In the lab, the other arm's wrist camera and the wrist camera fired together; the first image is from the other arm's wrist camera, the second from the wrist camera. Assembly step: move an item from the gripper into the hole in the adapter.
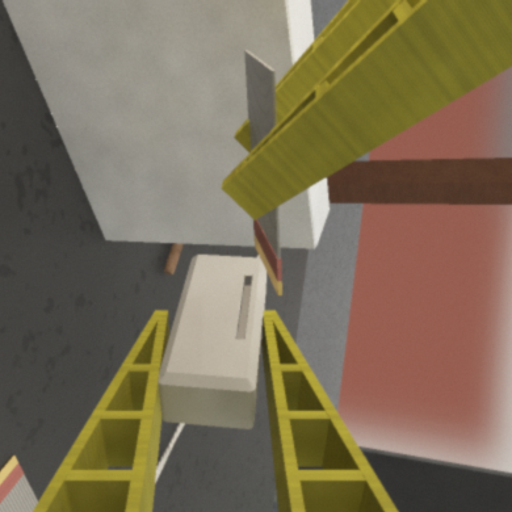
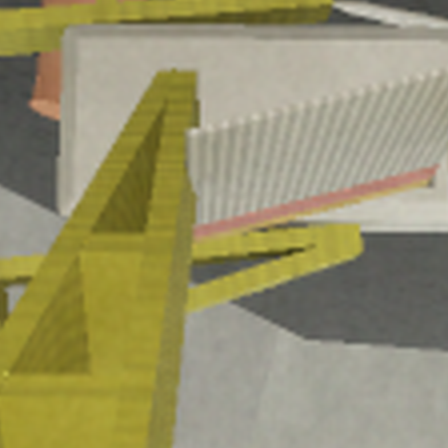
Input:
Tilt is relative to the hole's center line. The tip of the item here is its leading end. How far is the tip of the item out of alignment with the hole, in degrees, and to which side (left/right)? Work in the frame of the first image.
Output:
5 degrees, right
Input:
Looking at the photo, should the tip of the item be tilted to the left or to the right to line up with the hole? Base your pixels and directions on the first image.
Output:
To the left.
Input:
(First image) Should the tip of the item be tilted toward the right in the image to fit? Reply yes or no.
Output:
no
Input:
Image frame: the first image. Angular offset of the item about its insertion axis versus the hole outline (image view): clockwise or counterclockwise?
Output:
counterclockwise
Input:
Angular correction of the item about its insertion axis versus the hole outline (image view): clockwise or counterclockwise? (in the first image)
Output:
clockwise
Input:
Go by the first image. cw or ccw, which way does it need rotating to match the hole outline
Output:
cw
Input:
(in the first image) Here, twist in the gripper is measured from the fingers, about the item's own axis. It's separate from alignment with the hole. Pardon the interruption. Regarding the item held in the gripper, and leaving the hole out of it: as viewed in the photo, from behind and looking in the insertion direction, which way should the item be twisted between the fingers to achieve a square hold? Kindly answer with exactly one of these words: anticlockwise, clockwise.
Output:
clockwise
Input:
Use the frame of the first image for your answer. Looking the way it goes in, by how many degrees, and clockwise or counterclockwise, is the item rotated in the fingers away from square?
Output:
It's rotated 16° counterclockwise away from square.
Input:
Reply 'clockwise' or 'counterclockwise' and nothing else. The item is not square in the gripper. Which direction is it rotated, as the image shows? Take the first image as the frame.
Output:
counterclockwise
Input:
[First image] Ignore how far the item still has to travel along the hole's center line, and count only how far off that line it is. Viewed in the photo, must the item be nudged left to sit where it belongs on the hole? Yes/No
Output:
Yes
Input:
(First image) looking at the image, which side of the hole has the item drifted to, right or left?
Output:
right
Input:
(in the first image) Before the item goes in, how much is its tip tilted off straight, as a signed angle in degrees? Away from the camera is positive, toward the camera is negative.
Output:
-5°
